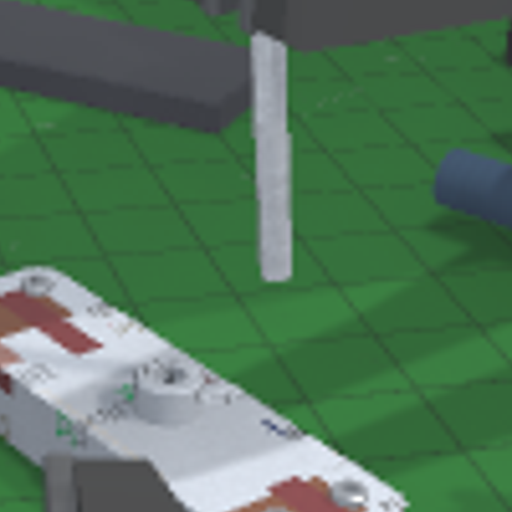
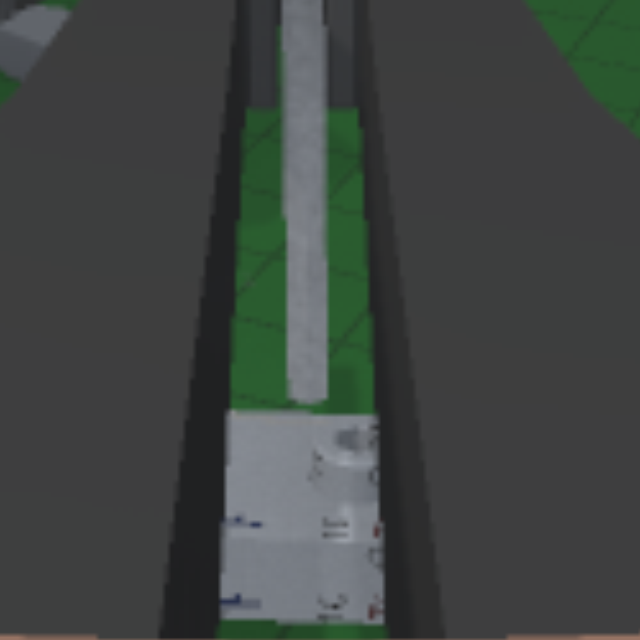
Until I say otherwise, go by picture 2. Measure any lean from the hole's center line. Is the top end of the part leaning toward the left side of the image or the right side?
Left side
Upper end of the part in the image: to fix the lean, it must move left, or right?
right
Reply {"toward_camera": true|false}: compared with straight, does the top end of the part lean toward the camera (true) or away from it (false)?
{"toward_camera": false}
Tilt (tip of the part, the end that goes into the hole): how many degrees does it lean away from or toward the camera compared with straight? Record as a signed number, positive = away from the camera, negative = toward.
-10°
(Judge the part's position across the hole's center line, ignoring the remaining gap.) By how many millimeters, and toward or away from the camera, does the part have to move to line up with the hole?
11.6 mm away from the camera.
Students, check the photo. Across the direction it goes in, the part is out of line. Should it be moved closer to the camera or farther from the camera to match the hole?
Farther
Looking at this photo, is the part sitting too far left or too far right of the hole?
It's sitting too far left.
